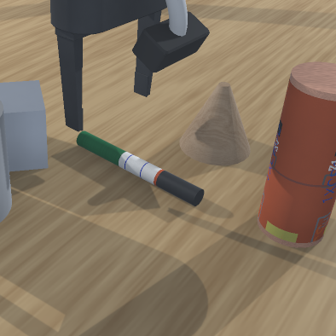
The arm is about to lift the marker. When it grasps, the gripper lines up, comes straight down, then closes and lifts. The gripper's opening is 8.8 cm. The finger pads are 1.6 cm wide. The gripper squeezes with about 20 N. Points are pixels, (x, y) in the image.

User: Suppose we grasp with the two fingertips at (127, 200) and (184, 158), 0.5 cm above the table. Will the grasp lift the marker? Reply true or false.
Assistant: true
